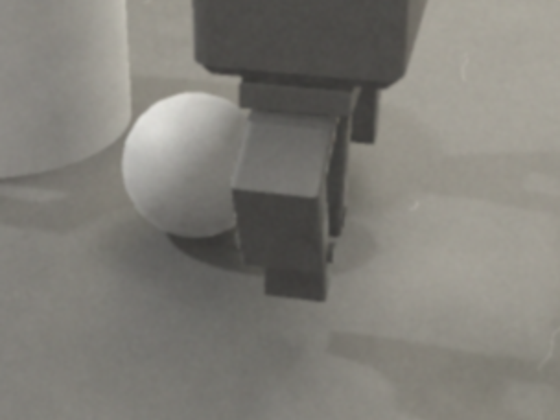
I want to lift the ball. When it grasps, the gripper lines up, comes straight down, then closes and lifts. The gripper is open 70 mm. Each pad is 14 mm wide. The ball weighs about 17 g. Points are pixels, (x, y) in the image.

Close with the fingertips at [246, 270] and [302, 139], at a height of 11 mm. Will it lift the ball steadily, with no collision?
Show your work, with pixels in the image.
Way in: clear.
The fingers overlap it by 19 mm from their tips.
They meet a corner or a slope.
That's too steep for friction to hold.
Answer: No
